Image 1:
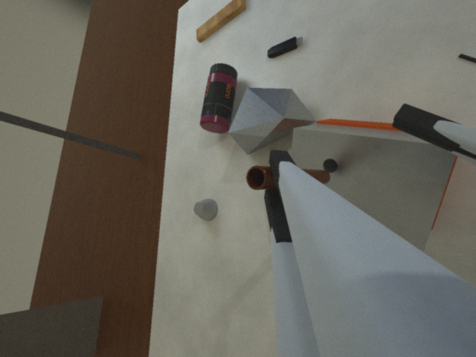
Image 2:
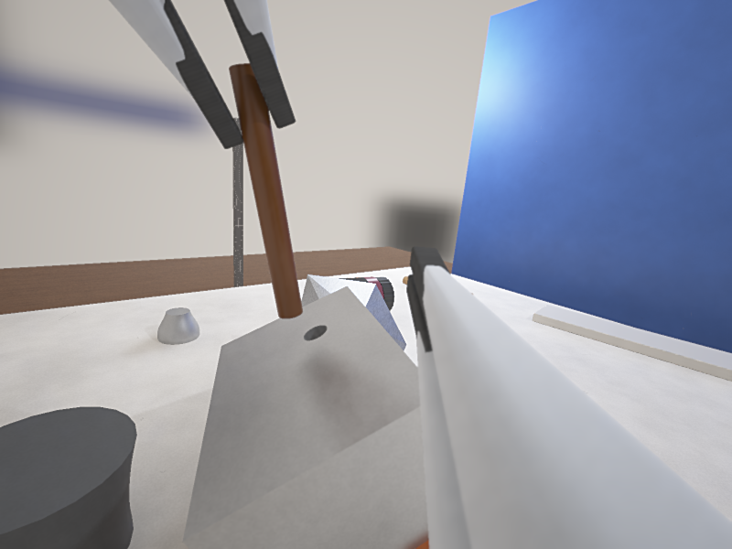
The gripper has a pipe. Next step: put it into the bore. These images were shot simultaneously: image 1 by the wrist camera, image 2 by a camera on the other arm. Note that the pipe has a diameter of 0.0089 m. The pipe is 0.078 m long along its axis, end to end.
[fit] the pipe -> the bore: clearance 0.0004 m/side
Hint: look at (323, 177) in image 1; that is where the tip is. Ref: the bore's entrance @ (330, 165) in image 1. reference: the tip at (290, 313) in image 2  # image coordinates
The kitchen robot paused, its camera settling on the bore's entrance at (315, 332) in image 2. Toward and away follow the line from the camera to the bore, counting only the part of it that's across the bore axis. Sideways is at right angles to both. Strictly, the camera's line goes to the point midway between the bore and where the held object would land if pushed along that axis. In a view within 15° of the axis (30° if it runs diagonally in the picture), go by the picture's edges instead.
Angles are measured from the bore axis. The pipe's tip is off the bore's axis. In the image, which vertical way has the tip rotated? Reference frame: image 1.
Down
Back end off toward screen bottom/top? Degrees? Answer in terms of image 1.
Toward screen top, 9°
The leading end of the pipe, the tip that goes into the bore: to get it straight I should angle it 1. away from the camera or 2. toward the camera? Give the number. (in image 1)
2
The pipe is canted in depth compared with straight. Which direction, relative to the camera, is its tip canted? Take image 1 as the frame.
Away from the camera
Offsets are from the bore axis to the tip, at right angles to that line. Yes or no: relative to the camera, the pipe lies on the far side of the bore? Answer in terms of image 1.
Yes
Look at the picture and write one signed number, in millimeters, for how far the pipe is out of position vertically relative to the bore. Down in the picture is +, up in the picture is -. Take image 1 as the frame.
+4 mm
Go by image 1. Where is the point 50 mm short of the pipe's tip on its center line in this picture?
(288, 177)
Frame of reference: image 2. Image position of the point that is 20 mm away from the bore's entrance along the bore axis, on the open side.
(293, 287)
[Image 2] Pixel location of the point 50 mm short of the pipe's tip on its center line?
(264, 169)
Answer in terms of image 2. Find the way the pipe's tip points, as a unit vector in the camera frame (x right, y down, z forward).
[0.09, 0.93, 0.35]
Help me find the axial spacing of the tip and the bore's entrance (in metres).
0.012 m
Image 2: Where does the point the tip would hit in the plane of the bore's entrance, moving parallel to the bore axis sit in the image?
(304, 339)
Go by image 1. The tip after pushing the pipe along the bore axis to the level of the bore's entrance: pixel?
(330, 172)
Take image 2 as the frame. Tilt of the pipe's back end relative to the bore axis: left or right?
Right
